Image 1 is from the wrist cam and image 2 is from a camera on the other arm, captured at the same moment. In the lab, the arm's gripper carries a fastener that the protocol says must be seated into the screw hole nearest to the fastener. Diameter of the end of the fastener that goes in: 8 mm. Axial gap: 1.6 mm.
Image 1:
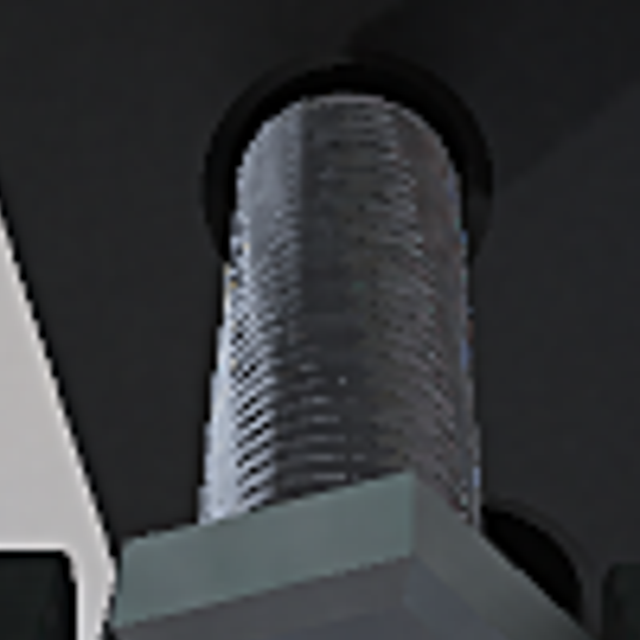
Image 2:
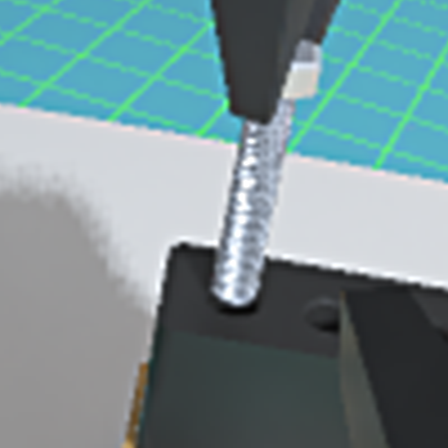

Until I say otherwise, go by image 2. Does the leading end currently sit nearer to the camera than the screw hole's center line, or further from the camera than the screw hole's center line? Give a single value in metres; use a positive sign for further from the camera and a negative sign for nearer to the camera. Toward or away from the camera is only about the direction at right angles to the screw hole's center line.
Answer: 0.0001
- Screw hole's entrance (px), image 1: (347, 190)
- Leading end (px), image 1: (348, 197)
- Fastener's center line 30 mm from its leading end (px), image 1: (339, 542)
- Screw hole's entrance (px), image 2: (233, 299)
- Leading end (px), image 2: (233, 290)
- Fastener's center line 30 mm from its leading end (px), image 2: (263, 141)
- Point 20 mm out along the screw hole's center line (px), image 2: (252, 202)
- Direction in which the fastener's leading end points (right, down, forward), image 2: [-0.12, 0.80, 0.59]
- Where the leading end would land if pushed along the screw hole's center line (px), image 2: (231, 298)
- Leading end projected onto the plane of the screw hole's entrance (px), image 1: (348, 182)
